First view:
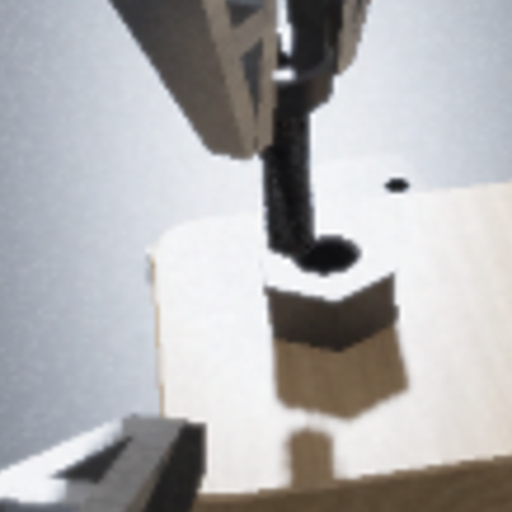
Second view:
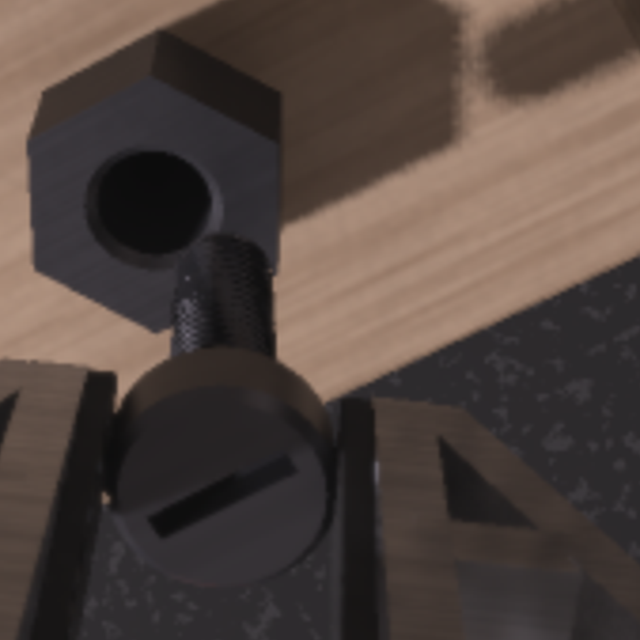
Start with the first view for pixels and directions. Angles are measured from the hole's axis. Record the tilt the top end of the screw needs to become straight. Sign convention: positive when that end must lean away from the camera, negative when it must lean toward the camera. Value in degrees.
4°
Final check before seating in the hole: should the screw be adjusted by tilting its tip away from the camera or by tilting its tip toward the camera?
It should be adjusted by tilting its tip 4° toward the camera.
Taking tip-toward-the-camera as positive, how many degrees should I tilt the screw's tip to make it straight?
4 degrees
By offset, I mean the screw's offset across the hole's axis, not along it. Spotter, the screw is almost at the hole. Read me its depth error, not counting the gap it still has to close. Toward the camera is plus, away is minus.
+3 mm
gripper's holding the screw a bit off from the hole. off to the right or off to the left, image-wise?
to the left
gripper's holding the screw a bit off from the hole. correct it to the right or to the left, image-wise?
to the right
